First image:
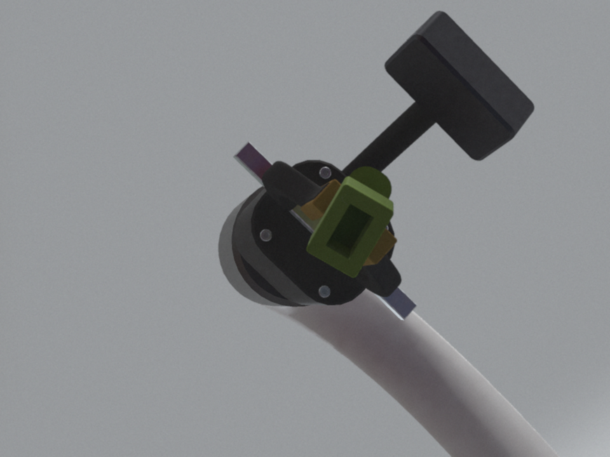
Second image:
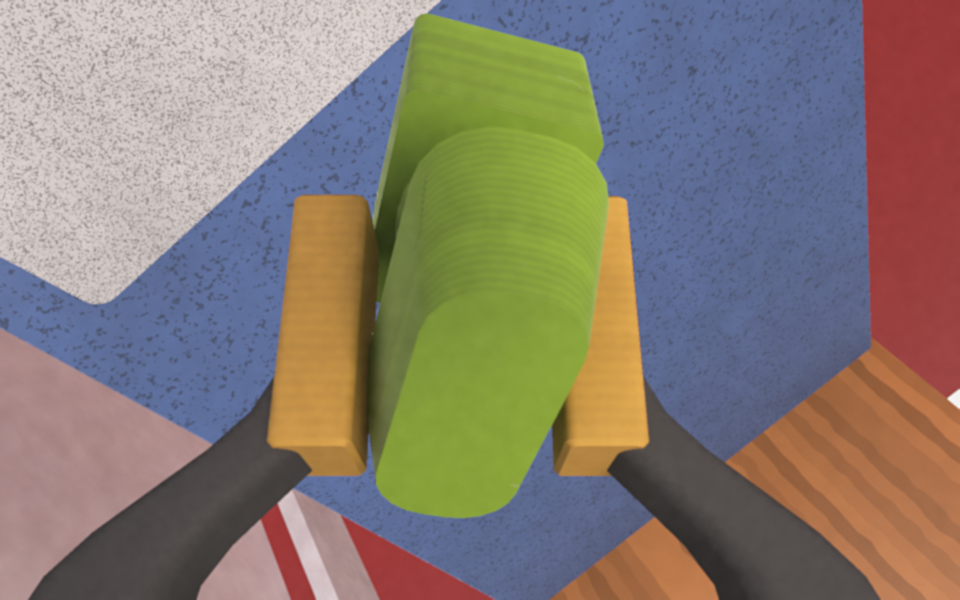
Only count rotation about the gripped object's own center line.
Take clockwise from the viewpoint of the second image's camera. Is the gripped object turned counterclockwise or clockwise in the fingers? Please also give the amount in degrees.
15° clockwise
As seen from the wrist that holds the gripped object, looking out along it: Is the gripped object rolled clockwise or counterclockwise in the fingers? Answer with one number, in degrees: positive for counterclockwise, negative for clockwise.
-15
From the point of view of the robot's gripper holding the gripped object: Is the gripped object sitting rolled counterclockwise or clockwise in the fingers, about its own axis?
Clockwise
